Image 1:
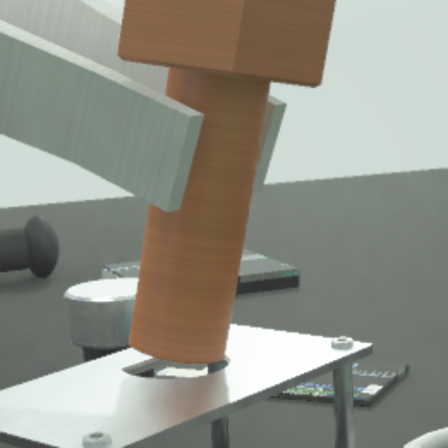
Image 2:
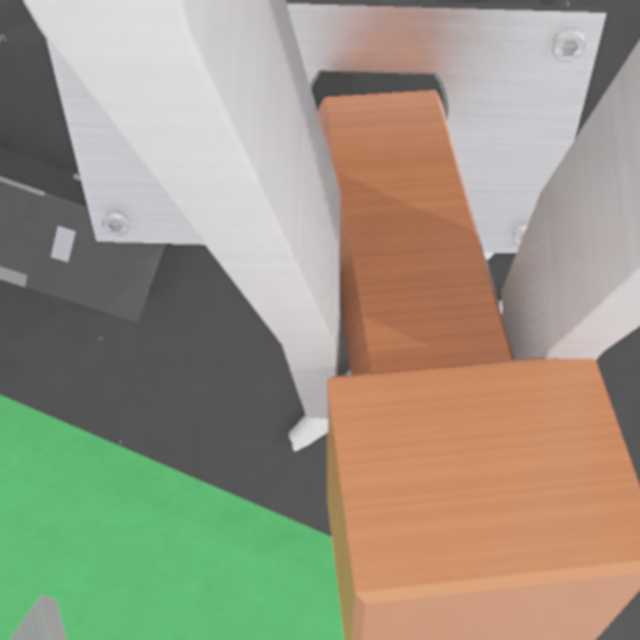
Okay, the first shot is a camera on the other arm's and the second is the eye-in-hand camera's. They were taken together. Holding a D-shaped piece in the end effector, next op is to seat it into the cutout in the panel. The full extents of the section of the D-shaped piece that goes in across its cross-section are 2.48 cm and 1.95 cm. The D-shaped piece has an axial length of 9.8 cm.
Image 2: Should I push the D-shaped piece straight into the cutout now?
Not yet. Swing the D-shaped piece's tail end 8° left and 9° closer to the camera, pivoting on its leading end. Then guide it straight in.

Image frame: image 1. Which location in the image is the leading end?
(175, 349)

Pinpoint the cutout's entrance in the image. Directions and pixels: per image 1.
(175, 363)

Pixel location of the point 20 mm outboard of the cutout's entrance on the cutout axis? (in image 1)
(170, 284)

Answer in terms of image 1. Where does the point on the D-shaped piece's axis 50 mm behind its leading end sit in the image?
(207, 150)

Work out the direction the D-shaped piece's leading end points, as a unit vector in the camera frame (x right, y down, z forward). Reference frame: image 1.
[-0.14, 0.96, 0.23]

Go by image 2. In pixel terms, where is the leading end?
(378, 123)

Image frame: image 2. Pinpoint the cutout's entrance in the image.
(375, 114)

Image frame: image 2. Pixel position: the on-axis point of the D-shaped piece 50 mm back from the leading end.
(423, 332)

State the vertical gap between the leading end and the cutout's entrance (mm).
3.3 mm

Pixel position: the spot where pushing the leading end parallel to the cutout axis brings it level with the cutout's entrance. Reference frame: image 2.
(378, 114)

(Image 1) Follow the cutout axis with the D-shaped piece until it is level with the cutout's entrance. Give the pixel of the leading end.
(176, 362)
